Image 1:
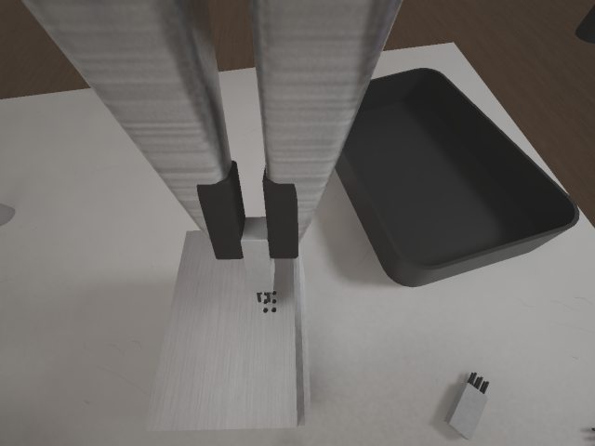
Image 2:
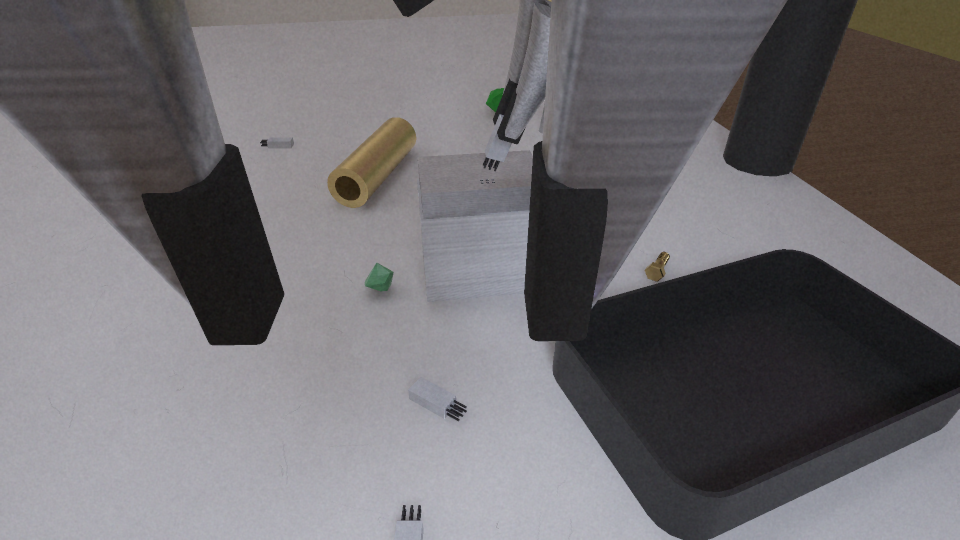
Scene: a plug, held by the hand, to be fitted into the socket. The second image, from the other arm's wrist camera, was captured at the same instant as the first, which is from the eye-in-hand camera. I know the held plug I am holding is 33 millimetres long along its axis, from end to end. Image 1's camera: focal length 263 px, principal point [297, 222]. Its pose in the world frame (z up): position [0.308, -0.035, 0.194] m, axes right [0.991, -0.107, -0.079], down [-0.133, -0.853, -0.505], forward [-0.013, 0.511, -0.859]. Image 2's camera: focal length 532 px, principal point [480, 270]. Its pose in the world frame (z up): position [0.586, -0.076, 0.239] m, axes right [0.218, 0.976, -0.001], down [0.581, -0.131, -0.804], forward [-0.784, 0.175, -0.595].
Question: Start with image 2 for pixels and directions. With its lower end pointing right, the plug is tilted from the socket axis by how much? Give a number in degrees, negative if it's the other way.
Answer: -21
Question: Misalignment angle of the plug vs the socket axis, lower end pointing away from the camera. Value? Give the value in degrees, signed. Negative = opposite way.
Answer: 2
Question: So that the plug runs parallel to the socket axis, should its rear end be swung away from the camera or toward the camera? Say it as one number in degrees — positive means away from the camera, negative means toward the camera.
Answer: 2
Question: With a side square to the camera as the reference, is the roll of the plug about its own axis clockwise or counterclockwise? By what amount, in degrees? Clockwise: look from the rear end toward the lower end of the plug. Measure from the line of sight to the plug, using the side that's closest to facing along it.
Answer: Unclear from this view: probably between 8° counterclockwise and 43° counterclockwise. A closer look or another angle would help.
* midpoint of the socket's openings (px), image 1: [269, 301]
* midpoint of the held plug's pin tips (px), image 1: [265, 293]
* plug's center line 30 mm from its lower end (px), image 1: [257, 235]
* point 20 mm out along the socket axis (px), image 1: [260, 287]
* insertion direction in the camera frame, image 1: [0.08, 0.51, 0.86]
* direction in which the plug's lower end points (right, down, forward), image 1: [0.00, 0.77, 0.63]
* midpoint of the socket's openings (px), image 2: [487, 181]
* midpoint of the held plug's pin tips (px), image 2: [489, 168]
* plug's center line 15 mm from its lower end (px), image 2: [498, 147]
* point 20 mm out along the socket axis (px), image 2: [487, 151]
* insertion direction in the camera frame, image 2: [0.00, 0.80, 0.60]
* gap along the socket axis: 8.8 mm
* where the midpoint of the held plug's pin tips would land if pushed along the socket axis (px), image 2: [489, 180]
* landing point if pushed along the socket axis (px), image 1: [268, 298]
